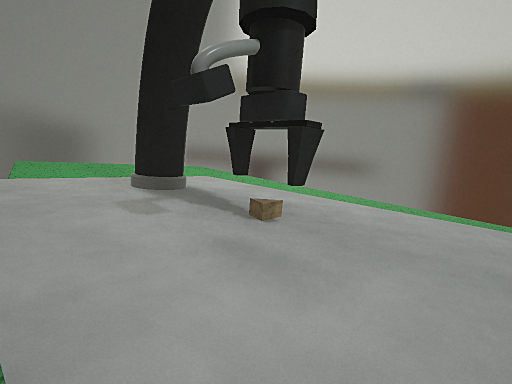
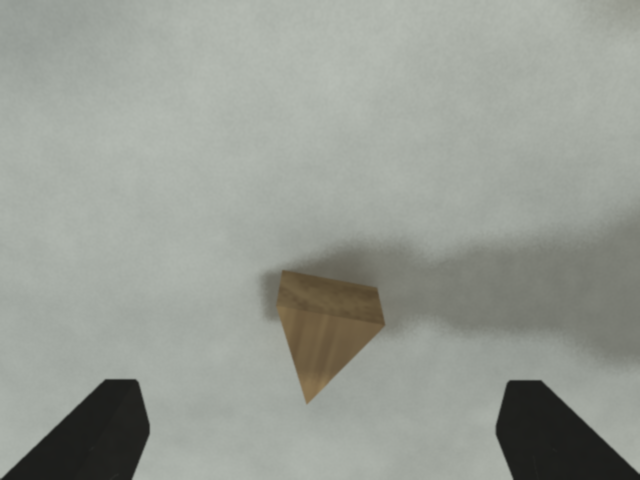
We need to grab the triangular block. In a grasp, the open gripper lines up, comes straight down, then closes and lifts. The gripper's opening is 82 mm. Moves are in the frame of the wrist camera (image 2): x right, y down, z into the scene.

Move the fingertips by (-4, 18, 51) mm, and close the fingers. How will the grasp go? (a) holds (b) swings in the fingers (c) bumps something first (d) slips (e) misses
e

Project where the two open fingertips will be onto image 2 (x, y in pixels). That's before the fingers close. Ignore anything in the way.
(193, 397) and (424, 398)

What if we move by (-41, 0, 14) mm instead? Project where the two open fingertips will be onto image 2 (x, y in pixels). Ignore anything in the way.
(13, 382) and (322, 383)

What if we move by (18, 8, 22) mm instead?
(240, 401) and (529, 402)

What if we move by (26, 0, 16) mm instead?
(267, 380) and (572, 381)

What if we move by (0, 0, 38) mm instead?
(194, 357) and (449, 357)

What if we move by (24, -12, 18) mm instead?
(260, 335) and (561, 336)

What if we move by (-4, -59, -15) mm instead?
(93, 129) and (516, 128)
